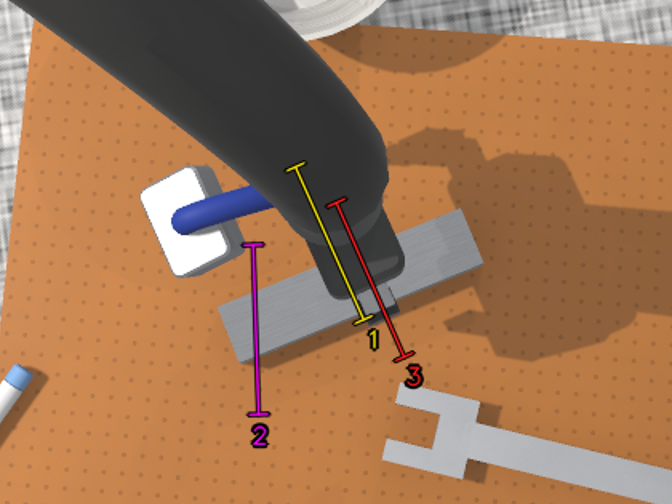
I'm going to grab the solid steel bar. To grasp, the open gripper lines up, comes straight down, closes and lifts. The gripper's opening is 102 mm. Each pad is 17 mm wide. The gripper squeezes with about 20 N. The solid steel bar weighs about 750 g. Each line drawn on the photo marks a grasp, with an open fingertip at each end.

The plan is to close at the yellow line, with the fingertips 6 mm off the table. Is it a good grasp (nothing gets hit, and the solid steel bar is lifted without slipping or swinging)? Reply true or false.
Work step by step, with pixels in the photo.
Open fingertips: (295, 166) and (363, 319)
Way in: clear.
The fingers overlap it by 11 mm from their tips.
Width at the pads: 35 mm
Once gripped, the pads press on it head-on.
Weight: about 750 g
Center of mass: (350, 286), 1 mm horizontally from the middle of where it's gripped
The pads can hold that.
Answer: true
